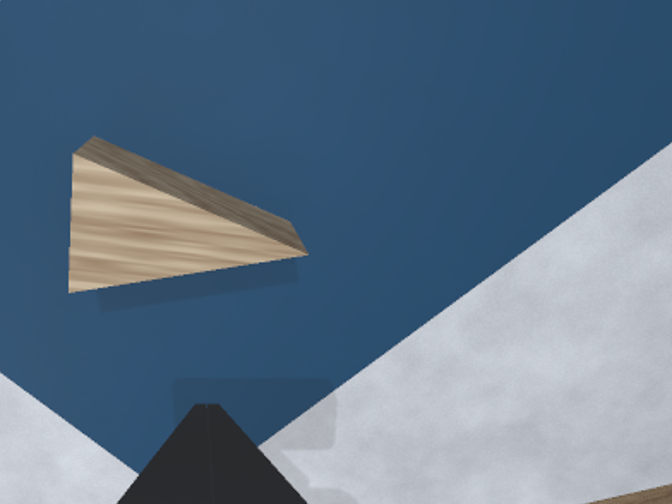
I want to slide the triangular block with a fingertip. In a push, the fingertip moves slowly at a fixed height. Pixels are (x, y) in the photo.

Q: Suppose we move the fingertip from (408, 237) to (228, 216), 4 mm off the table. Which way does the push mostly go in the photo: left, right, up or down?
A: left

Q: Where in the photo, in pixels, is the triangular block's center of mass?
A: (154, 219)

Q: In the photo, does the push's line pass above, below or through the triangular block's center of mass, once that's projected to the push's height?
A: Through it

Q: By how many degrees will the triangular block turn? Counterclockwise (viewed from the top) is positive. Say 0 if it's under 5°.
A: 0
